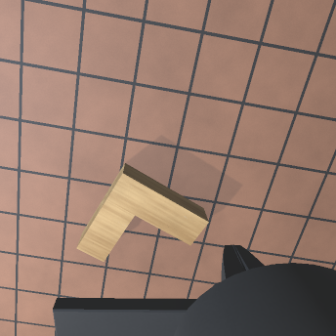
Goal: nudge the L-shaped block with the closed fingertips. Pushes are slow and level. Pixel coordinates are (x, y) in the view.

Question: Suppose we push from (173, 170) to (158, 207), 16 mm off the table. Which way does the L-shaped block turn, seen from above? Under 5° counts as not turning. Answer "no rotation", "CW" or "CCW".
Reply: CW

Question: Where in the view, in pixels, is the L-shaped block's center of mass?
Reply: (137, 212)

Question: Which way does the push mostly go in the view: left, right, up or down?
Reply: down
